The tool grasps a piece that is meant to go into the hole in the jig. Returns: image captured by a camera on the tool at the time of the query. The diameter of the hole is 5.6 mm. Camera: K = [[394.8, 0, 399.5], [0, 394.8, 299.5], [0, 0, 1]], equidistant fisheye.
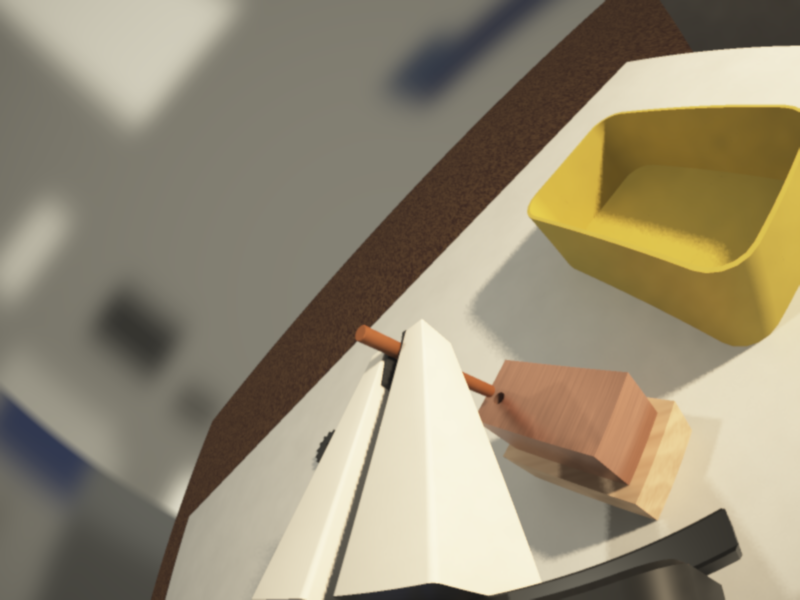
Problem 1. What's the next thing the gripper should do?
Swing the piece's back end 8.7° toward the top of the picture and 14.4° away from the viewer, pivoting on its leading end. Move the piece 3.1 mm toward the viewer. Then slide it straight in.
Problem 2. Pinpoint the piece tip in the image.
(490, 391)
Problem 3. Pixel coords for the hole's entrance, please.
(499, 398)
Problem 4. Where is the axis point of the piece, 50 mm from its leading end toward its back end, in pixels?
(401, 351)
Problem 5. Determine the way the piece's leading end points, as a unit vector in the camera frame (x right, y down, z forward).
[0.72, 0.41, 0.57]
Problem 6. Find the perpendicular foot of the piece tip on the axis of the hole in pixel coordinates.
(493, 394)
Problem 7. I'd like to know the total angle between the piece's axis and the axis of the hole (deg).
16.8°
